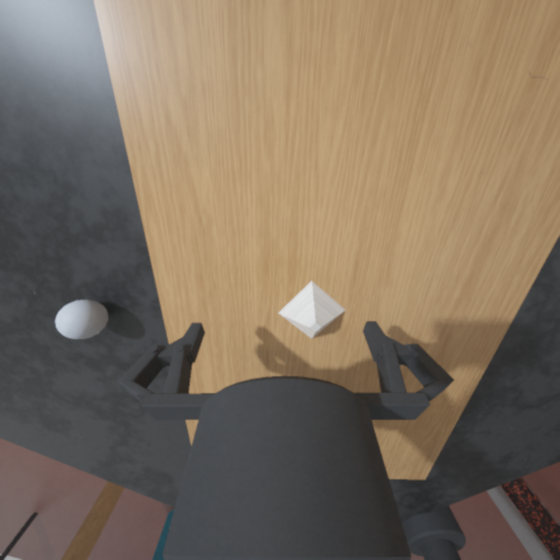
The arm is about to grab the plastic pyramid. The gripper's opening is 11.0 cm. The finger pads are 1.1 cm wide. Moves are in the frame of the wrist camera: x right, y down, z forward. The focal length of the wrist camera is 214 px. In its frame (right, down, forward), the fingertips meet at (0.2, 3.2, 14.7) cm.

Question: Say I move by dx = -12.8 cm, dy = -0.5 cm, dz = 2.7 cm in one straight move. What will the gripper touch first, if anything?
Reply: The ball
